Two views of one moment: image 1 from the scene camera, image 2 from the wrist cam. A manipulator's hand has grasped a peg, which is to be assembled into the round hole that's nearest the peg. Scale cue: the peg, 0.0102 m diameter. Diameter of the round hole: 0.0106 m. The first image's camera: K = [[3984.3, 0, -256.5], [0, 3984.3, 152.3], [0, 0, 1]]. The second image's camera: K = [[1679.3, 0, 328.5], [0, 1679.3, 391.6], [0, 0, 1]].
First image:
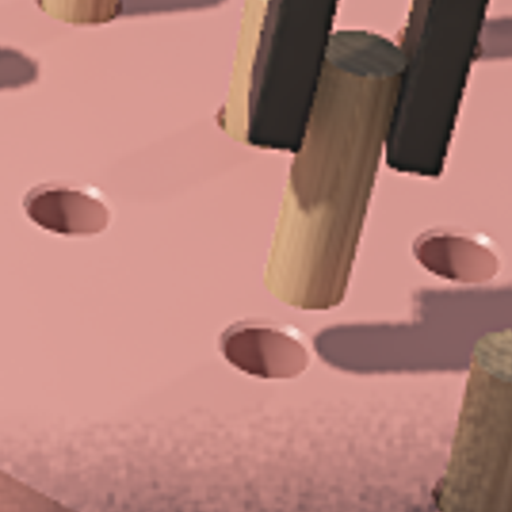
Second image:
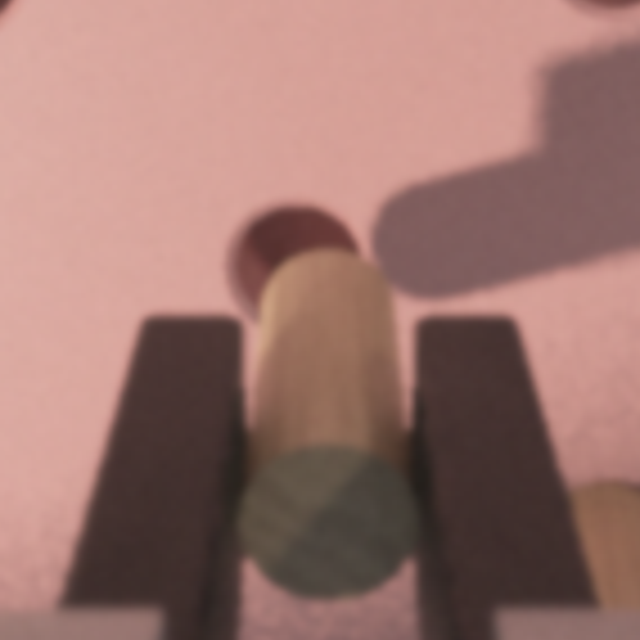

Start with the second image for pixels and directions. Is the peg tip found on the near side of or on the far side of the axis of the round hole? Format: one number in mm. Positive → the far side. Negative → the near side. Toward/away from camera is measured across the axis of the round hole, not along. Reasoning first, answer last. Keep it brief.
The second image: tip at (328, 313), round hole at (298, 269)
The first image: tip at (304, 284), round hole at (267, 348)
Let g be the gap along the axis, d the offset away from the second image's camera, and s the offset to the right in the second image
s ≈ 2.9 mm
In the second image it looks 2.9 mm out along the axis: 0.33 g + 0.94 d - 0.03 s = 2.9
In the first image it looks 8.6 mm out along the axis: 0.81 g - 0.59 d - 0.03 s = 8.6
Solving: g = 10.4 mm, d = -0.5 mm
Answer: -0.5
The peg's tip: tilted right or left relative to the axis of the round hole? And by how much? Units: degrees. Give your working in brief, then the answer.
Tip at (328, 313)
30 mm back along its center line: (328, 489)
If it were straight, that would be at (306, 490)
The difference has a component of 22.1 px right
At about 16.82 px/mm, that's 22.1 / 16.82 = 1.3 mm
Its back end leans asin(1.3 / 30) = 2° that way, so its tip points left
Answer: Left, 2°
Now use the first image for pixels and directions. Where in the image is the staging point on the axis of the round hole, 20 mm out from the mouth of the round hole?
(292, 218)
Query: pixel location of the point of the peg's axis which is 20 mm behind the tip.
(338, 152)
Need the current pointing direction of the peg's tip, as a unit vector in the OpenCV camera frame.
[-0.12, 0.81, 0.57]
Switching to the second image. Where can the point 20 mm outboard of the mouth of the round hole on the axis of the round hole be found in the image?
(281, 361)
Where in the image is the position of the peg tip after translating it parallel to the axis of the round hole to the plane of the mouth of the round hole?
(334, 268)
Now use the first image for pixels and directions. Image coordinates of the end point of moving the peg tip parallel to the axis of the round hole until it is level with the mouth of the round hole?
(291, 351)
